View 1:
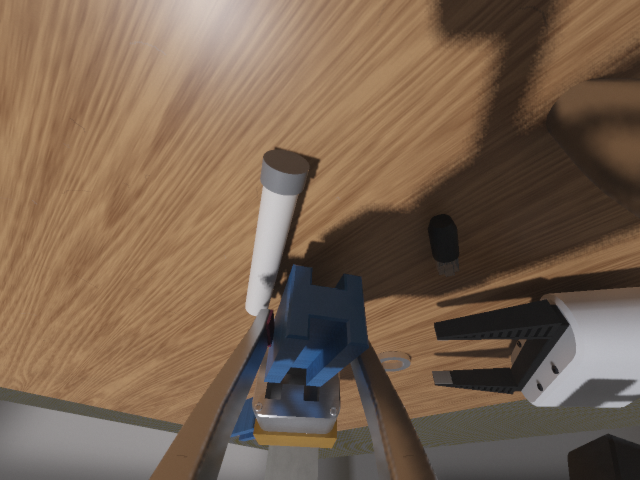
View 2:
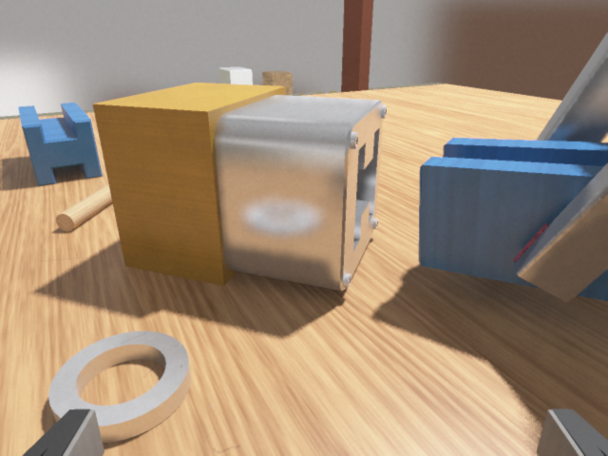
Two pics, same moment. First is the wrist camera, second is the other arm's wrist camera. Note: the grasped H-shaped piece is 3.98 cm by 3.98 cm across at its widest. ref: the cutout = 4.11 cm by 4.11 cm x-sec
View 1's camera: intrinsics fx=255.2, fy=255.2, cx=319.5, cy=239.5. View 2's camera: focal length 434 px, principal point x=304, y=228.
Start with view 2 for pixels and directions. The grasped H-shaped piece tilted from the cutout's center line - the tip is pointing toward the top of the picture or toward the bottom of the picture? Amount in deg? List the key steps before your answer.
Tip at x=434, y=198
30 mm back along its center line: x=516, y=207
If it were straight, that would be at x=516, y=208
The difference has a component of 0.7 px toward the top of the picture
At about 2.72 px/mm, that's 0.7 / 2.72 = 0.3 mm
Its back end leans asin(0.3 / 30) = 1° that way, so its tip points toward the bottom of the picture
Final answer: Down, 1°
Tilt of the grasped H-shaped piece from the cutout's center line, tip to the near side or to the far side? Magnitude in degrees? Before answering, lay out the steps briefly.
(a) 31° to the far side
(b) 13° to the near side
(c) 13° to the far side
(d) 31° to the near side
If it were straight, the grasped H-shaped piece would be seen about 88° from end-on
It's seen about 75° from end-on
Its back end leans 88 - 75 = 13° to the near side, so its tip points to the far side
Final answer: c
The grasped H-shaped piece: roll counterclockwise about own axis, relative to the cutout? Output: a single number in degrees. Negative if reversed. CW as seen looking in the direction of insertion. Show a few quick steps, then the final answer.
Across its tip, its midline runs from x=433, y=240 to x=435, y=152
Matched to the cutout, that would run from x=432, y=241 to x=436, y=152
So it's rolled about 2° counterclockwise
Final answer: 2
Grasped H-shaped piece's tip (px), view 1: x=294, y=354
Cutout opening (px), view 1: x=294, y=371
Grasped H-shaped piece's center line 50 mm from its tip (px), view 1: x=311, y=329
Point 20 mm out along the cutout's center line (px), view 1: x=294, y=361
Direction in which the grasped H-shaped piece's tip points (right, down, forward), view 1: [-0.27, 0.64, 0.72]
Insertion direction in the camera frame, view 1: [-0.06, 0.73, 0.68]
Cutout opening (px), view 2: x=367, y=186
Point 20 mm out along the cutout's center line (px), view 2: x=416, y=192
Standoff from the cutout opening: 27.2 mm
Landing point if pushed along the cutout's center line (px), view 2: x=366, y=191
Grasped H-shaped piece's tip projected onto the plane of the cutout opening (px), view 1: x=295, y=368
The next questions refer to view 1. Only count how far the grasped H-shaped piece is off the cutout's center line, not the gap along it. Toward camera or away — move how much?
1.9 mm toward the camera.
